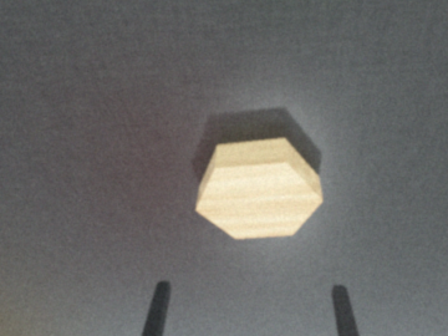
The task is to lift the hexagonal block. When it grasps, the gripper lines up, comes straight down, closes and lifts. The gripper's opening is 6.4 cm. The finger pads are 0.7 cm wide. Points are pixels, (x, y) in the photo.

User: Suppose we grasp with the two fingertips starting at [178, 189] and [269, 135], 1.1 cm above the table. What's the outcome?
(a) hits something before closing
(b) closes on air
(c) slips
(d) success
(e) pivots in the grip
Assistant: c
